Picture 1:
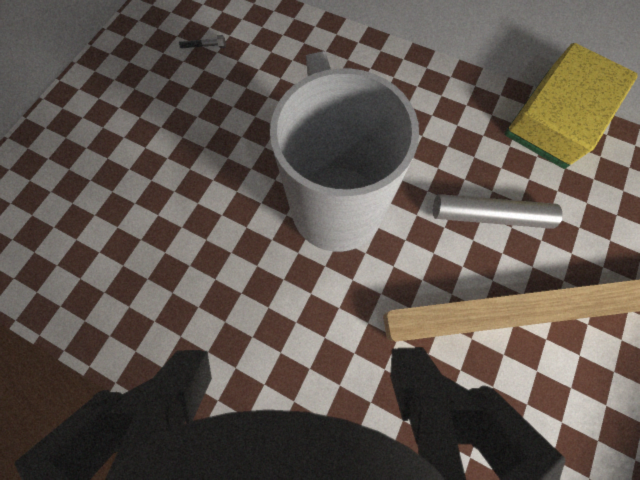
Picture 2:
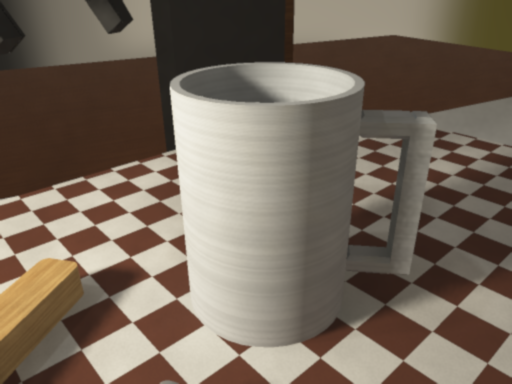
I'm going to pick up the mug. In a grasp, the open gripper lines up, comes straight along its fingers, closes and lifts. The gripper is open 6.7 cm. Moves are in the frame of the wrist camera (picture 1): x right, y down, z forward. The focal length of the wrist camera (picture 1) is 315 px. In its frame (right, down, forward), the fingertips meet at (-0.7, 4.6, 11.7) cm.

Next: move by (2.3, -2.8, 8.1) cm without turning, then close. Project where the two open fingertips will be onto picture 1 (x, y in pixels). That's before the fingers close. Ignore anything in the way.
(291, 269) and (398, 267)

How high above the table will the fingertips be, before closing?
4.5 cm

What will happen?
The fingers miss it, and close on air.

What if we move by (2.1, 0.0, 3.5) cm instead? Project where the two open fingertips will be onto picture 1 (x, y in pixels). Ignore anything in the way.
(278, 335) and (417, 334)

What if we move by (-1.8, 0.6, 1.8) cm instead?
(182, 361) and (338, 359)

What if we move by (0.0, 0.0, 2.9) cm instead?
(231, 339) and (376, 337)

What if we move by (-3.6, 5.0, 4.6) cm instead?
(171, 425) and (300, 423)
